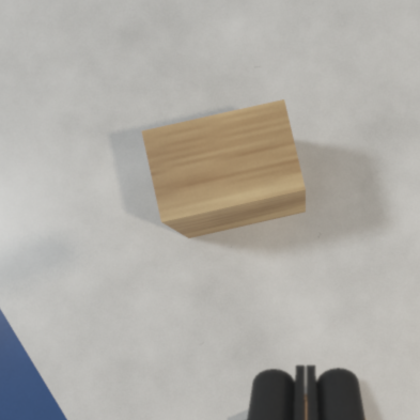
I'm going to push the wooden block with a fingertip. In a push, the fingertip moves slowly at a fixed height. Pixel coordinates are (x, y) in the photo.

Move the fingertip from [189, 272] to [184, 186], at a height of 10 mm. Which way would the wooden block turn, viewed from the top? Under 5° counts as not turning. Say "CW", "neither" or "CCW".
CW
